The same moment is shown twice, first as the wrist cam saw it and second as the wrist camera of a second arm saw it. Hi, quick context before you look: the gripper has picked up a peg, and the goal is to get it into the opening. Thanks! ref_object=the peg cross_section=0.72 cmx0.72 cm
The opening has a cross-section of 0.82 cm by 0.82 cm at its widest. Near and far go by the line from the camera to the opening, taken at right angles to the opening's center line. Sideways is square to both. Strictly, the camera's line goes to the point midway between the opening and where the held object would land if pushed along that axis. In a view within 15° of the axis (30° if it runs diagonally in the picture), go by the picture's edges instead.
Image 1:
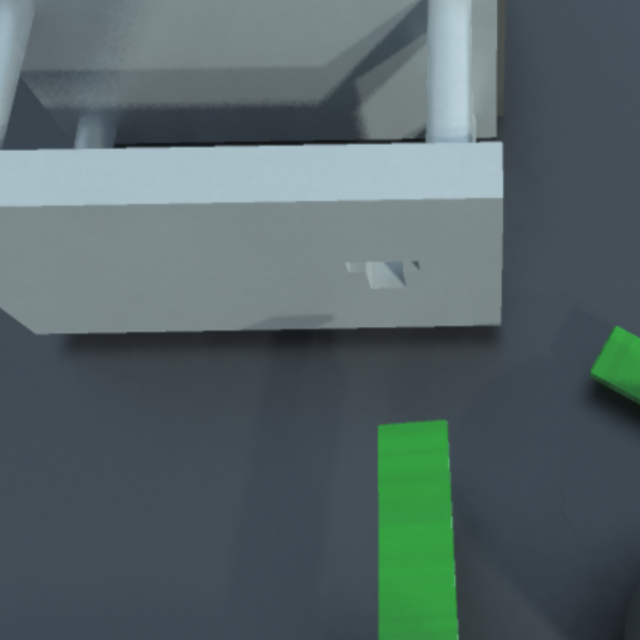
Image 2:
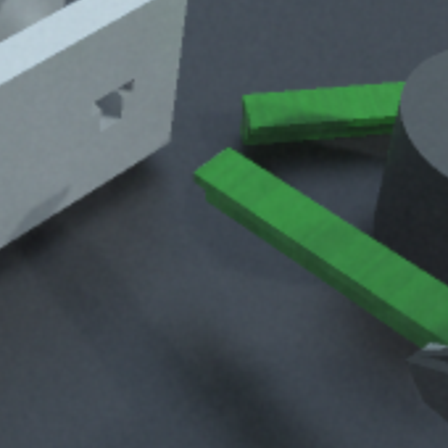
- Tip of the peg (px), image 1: (415,434)
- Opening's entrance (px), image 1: (385,275)
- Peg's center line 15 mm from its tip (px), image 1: (419,578)
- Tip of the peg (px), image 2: (210,176)
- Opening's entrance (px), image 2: (111,108)
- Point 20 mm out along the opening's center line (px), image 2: (200,193)
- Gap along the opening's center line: 18.2 mm
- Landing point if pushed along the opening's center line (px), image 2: (130,100)
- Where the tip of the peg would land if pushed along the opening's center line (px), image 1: (417,277)
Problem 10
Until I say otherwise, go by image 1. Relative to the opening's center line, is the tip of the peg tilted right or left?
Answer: Left
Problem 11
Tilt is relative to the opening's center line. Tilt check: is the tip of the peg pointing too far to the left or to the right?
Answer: left
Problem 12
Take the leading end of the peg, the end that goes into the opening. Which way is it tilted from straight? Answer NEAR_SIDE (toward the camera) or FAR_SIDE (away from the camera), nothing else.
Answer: FAR_SIDE
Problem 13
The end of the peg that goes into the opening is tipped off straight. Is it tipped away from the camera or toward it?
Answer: away
